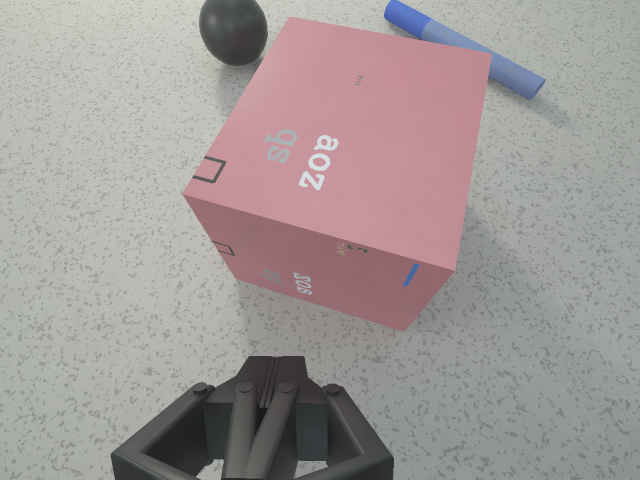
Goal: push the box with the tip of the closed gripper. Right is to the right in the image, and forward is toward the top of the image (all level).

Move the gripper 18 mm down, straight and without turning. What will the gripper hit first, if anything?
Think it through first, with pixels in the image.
Path of the gripper's tip: (277, 381) to (282, 385)
Height above the table: 40 mm to 22 mm
Nothing is in the way.
Answer: Nothing

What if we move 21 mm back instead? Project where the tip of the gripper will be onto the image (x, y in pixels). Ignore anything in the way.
(274, 441)

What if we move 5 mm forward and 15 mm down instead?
(282, 373)
